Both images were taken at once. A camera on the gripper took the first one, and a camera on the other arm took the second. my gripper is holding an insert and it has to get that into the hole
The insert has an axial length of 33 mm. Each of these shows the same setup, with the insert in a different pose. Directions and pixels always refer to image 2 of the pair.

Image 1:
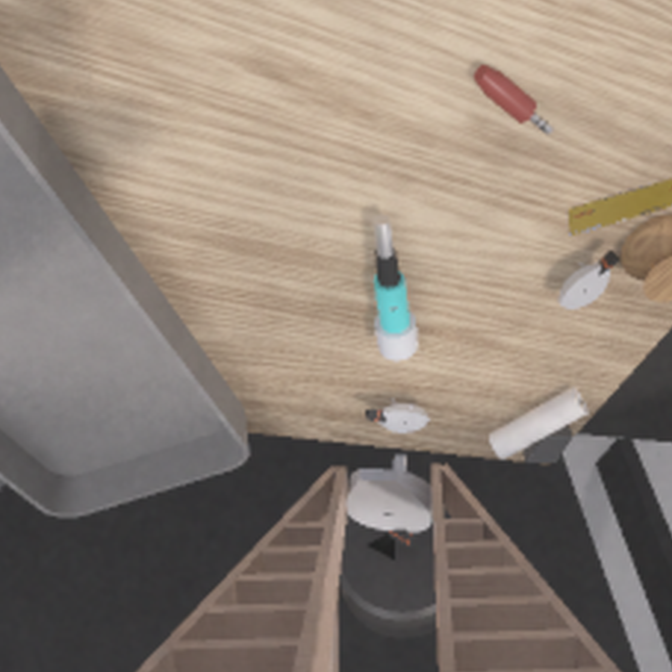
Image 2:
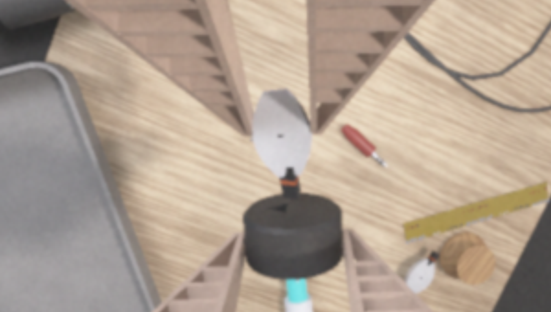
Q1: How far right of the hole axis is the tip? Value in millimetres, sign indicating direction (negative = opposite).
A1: +4.7
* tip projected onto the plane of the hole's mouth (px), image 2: (294, 207)
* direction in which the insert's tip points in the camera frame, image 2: [0.14, 0.91, 0.39]

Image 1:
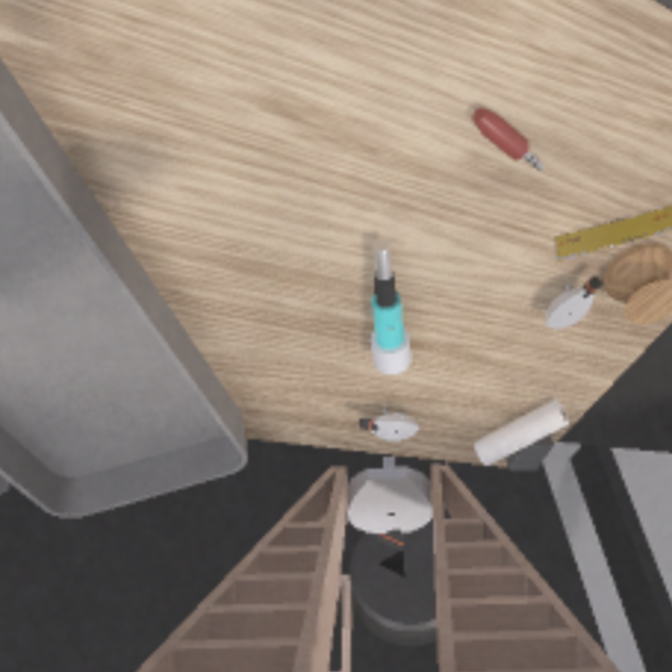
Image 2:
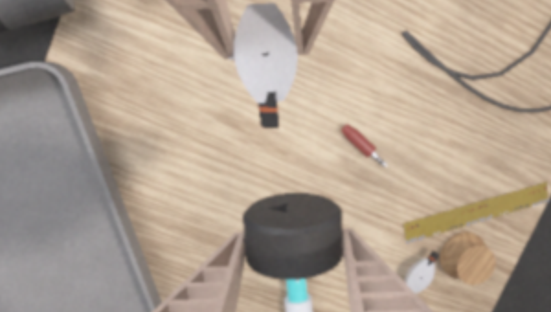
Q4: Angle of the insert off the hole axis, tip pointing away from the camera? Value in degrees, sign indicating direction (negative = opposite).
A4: -2
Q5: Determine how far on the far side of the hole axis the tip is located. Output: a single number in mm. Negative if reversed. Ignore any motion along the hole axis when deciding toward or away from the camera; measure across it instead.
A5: -4.0
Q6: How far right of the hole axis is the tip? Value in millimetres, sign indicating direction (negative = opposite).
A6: -0.6
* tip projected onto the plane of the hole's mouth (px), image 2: (278, 213)
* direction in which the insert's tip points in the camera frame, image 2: [0.05, 0.93, 0.36]

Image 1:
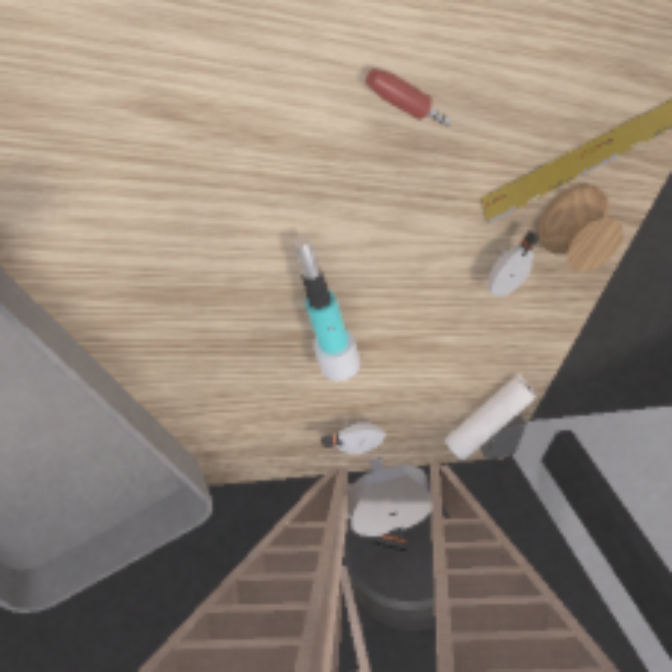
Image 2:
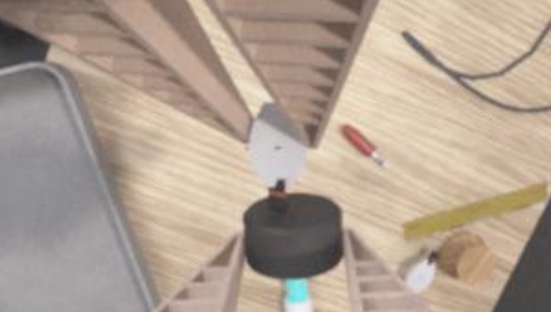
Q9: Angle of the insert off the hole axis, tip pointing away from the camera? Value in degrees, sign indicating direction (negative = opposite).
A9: +2
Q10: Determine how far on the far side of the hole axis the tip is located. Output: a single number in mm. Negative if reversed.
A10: -0.4
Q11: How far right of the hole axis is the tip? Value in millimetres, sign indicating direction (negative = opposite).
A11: +0.1
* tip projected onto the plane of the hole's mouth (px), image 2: (280, 208)
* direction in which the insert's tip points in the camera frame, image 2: [-0.02, 0.91, 0.42]

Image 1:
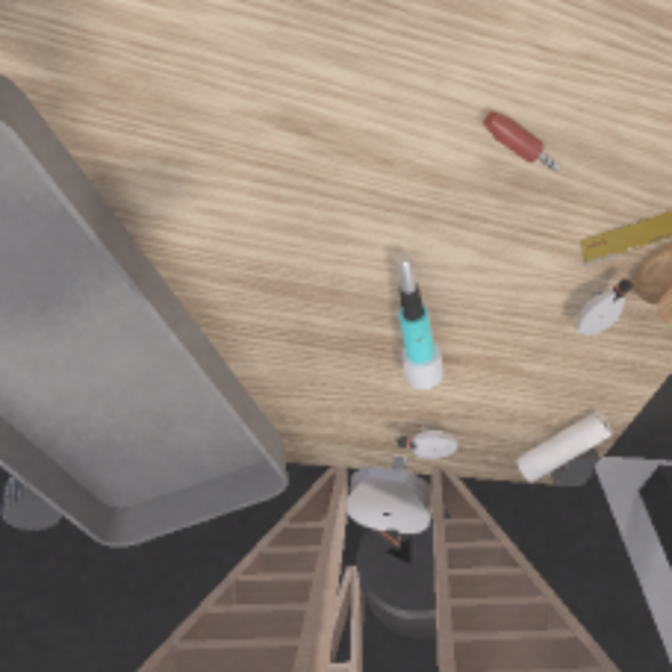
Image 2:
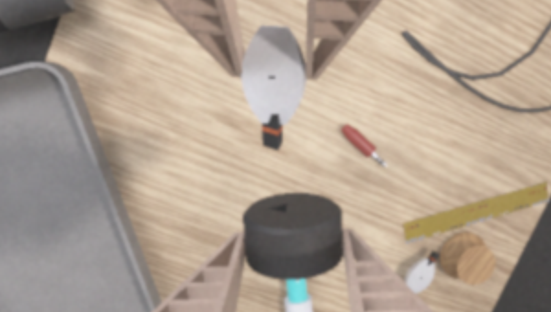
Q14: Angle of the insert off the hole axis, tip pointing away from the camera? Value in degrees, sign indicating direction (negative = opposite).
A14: +3
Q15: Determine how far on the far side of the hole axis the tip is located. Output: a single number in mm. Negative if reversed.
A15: -6.1
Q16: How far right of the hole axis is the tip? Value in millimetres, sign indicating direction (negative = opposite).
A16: -0.5
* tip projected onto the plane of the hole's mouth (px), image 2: (278, 216)
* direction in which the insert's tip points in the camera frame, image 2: [-0.04, 0.91, 0.42]

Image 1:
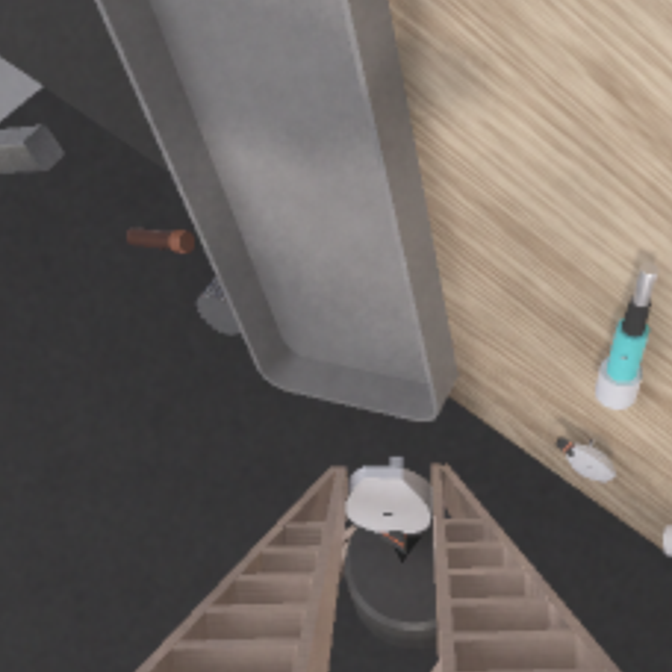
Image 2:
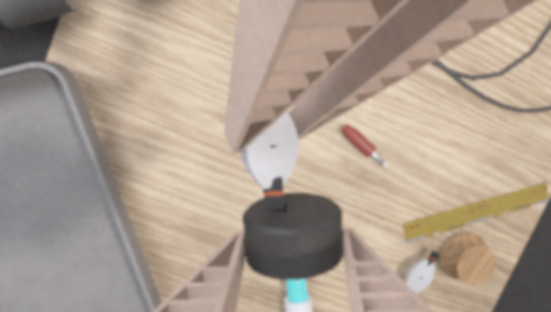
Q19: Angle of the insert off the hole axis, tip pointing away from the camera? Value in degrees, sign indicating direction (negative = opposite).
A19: 0
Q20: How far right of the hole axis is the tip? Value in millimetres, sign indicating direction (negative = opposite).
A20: -1.3
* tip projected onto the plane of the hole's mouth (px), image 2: (275, 208)
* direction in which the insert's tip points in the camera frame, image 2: [0.05, 0.92, 0.40]

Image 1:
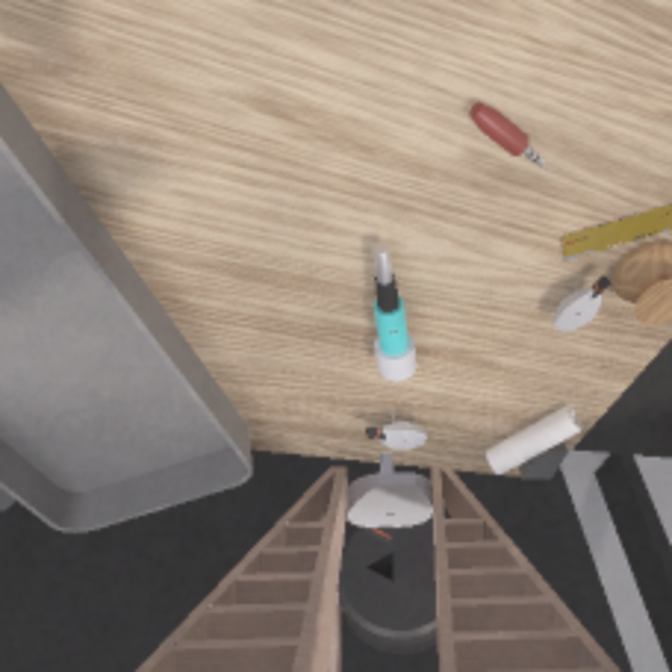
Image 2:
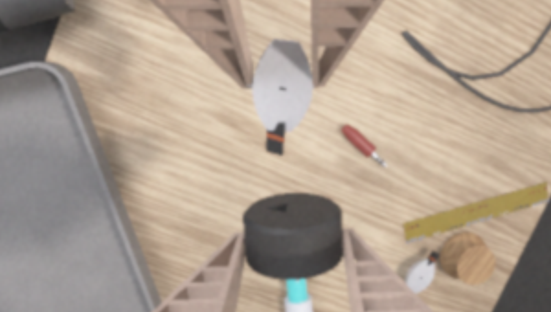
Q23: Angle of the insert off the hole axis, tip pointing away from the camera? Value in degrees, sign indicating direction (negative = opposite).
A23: +6
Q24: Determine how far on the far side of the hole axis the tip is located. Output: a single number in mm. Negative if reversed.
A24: +1.7
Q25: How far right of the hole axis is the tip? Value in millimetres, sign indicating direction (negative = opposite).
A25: +0.1
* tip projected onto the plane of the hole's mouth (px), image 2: (280, 205)
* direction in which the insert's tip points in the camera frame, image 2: [-0.13, 0.88, 0.46]
